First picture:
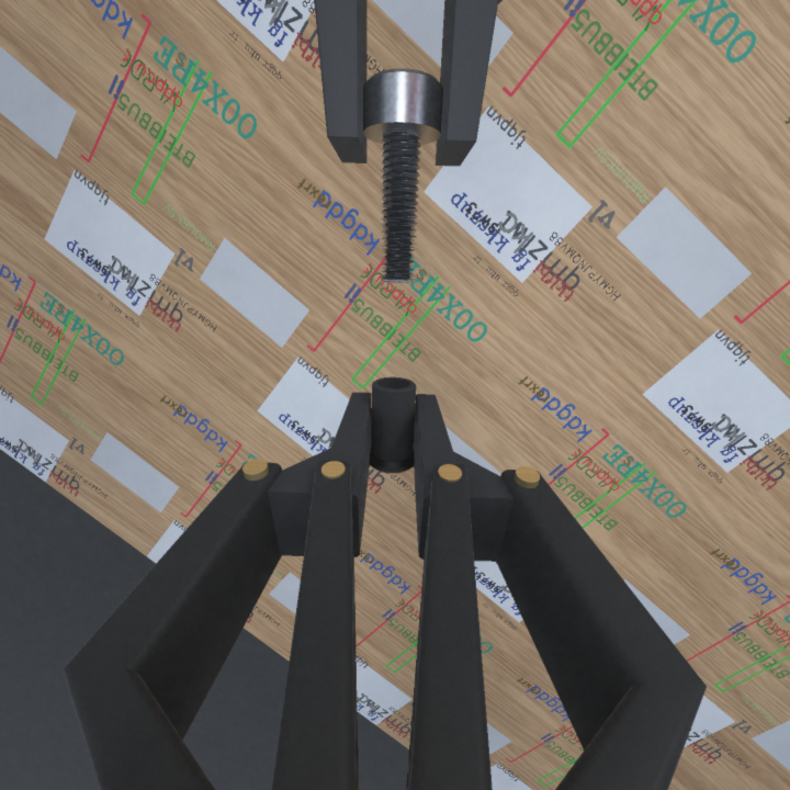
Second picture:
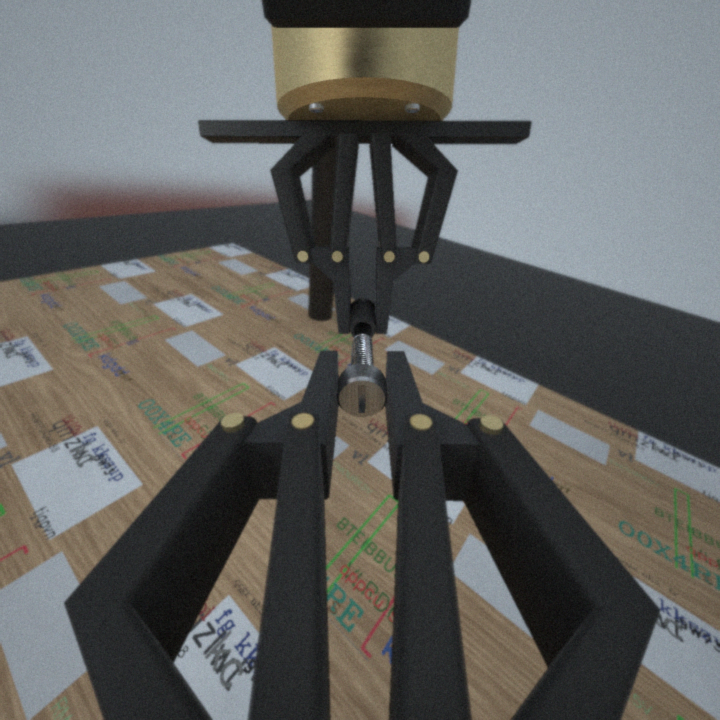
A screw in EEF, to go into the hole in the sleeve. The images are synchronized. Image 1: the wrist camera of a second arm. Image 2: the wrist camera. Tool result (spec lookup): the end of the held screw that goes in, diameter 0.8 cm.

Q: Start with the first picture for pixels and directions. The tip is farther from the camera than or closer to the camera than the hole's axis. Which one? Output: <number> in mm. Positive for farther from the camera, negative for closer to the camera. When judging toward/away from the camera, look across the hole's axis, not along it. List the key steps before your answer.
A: The first picture: tip at [397, 281], hole at [394, 383]
The second picture: tip at [362, 342], hole at [362, 330]
Let g be the gap along the axis, d the offset away from the first picture's camera, and s the offset to the right in the first picture
s ≈ 0.1 mm
In the first picture it looks 22.7 mm out along the axis: 0.95 g + 0.32 d = 22.7
In the second picture it looks 4.7 mm out along the axis: 0.44 g + 0.9 d = 4.7
Solving: g = 26.5 mm, d = -7.7 mm
Answer: -7.7
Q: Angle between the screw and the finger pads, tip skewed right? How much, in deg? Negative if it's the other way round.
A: 0
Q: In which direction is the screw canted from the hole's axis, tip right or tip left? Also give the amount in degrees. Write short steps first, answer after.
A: Tip at [397, 281]
30 mm back along its center line: [402, 120]
If it were straight, that would be at [402, 120]
The difference has a component of 0.0 px right
At about 5.15 px/mm, that's 0.0 / 5.15 = 0.0 mm
Its back end leans asin(0.0 / 30) = 0° that way
Answer: 0 degrees
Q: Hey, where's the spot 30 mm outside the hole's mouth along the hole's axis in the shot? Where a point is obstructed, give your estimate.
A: [397, 264]
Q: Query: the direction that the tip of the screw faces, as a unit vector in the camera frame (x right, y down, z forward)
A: [-0.03, 0.94, 0.35]
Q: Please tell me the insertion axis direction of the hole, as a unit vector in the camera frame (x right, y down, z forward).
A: [-0.03, 0.94, 0.35]
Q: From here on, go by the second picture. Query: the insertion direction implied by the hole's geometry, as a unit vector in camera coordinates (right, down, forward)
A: [0.01, -0.52, 0.86]
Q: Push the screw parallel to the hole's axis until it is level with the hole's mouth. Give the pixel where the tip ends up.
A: [362, 314]
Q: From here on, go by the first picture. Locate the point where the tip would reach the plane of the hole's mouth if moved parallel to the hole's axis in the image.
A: [394, 393]
